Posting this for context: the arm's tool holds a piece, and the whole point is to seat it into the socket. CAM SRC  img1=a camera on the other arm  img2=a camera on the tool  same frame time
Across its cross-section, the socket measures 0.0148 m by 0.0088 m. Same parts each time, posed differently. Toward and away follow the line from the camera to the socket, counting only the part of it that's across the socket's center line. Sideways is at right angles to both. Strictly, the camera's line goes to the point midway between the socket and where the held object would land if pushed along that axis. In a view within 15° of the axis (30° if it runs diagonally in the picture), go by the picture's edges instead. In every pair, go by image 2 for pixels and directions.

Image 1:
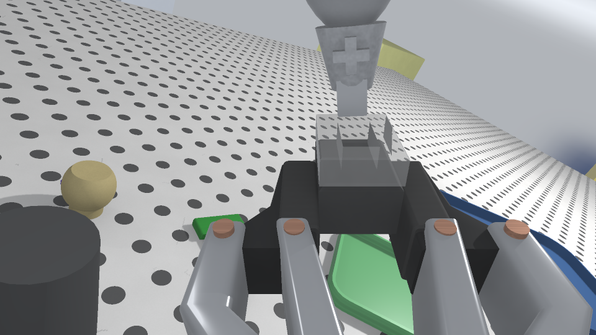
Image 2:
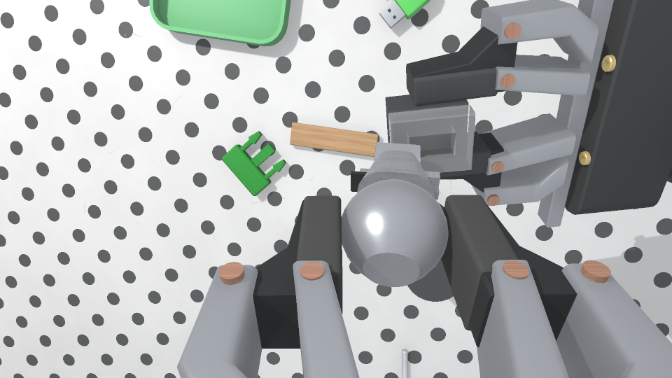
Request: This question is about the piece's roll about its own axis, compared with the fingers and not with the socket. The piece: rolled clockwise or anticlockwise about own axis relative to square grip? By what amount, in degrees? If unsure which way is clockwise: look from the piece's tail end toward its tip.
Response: anticlockwise, 1°
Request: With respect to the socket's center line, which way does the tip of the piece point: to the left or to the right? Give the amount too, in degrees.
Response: right, 8°
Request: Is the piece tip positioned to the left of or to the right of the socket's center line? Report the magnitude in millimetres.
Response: left, 11.3 mm
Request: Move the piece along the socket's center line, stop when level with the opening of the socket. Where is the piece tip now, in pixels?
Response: [396, 150]

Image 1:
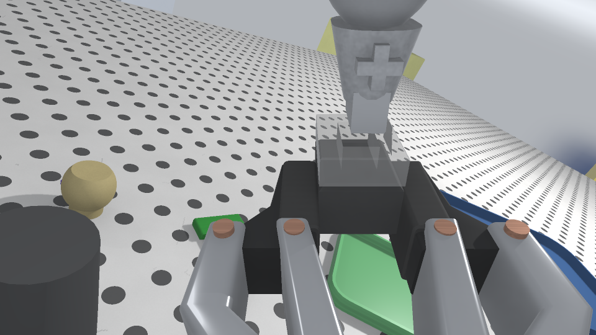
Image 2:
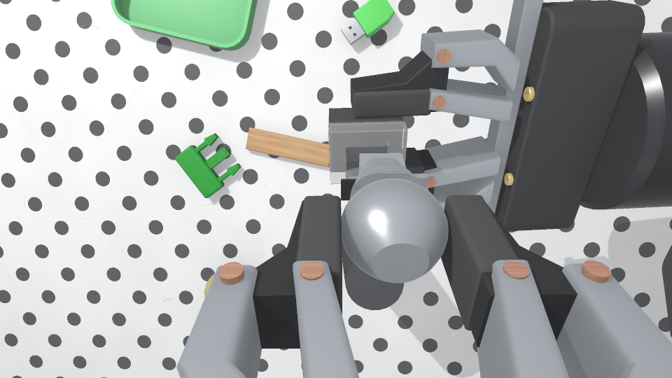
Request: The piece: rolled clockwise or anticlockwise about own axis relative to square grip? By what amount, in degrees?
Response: 0°
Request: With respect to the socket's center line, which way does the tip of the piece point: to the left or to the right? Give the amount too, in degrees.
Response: 0°
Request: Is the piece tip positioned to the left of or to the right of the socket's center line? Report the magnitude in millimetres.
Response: right, 3.8 mm
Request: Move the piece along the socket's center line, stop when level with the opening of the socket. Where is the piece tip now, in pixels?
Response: [378, 156]

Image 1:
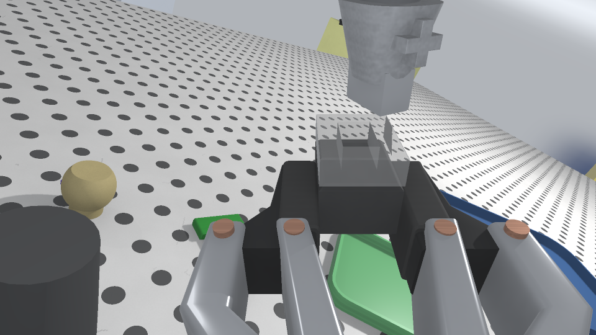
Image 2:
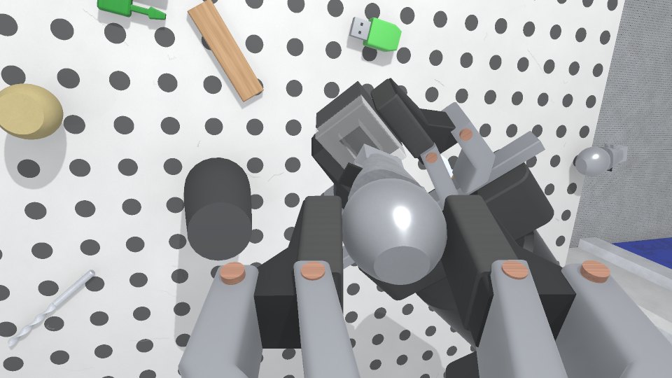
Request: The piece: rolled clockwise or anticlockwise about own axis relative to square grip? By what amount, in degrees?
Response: clockwise, 25°
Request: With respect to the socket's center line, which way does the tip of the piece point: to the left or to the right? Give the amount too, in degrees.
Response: 0°
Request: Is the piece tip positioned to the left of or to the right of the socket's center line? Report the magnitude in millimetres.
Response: right, 4.1 mm
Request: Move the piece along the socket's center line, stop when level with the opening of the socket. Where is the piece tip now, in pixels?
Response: [373, 147]

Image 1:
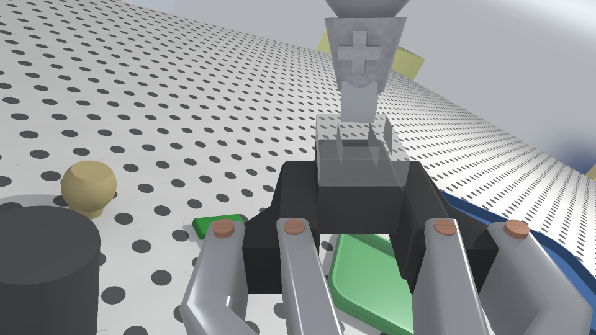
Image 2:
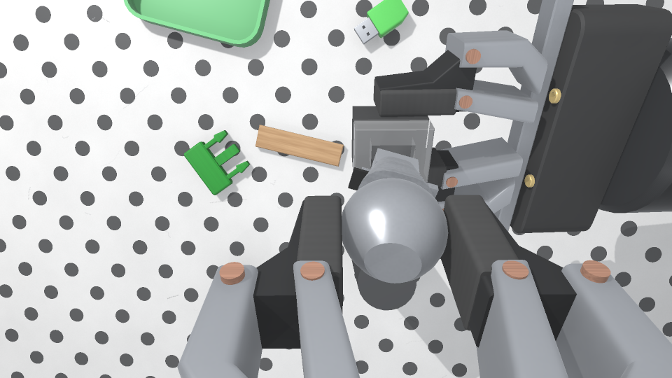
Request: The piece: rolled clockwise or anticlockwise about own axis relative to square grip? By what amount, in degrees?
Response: clockwise, 14°
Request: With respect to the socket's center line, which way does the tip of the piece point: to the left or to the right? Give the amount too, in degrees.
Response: right, 7°
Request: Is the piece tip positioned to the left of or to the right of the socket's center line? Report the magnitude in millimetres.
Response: left, 0.1 mm
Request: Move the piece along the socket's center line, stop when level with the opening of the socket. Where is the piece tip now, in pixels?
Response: [392, 156]

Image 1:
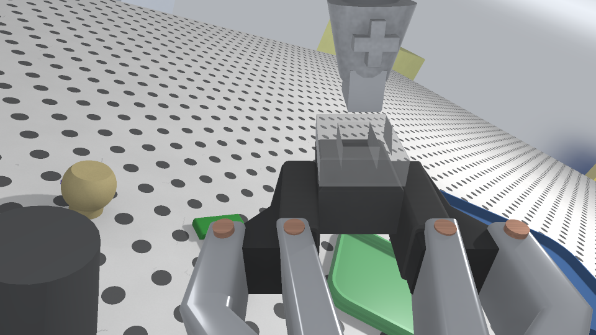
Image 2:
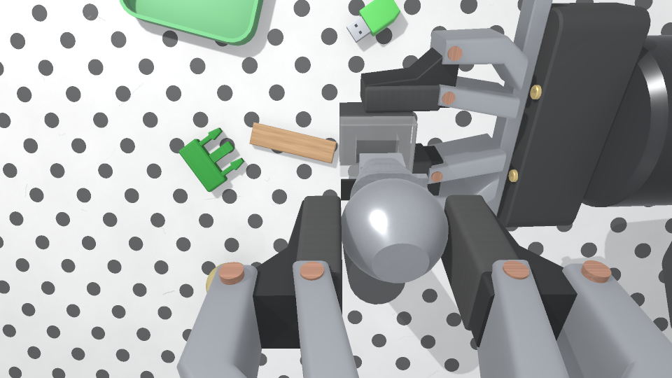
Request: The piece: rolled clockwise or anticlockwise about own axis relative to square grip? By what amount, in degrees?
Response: 0°
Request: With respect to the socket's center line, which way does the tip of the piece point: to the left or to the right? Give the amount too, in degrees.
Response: 0°
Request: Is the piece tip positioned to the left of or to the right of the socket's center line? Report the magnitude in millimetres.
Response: 0.0 mm
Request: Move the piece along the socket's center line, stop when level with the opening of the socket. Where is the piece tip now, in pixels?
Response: [377, 151]

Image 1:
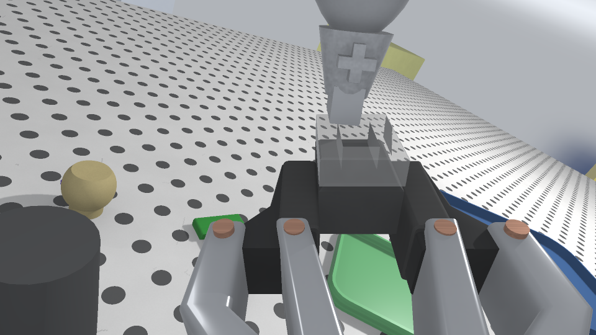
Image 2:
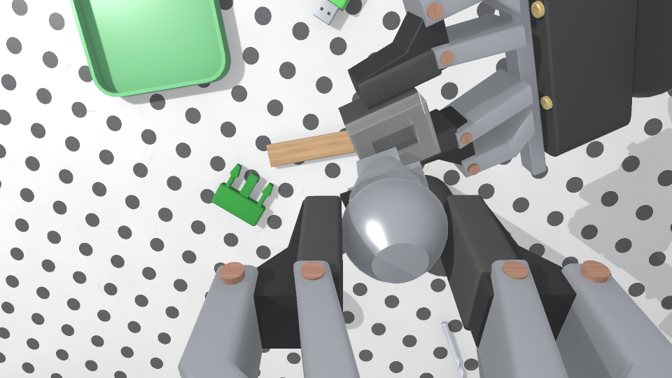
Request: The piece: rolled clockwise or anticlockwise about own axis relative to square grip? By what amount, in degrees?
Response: anticlockwise, 22°
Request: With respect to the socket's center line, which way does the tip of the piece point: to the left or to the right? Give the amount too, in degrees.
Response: right, 6°
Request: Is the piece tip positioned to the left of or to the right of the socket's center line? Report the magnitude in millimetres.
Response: left, 7.7 mm
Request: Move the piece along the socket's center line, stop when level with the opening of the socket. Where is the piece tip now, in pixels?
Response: [378, 161]
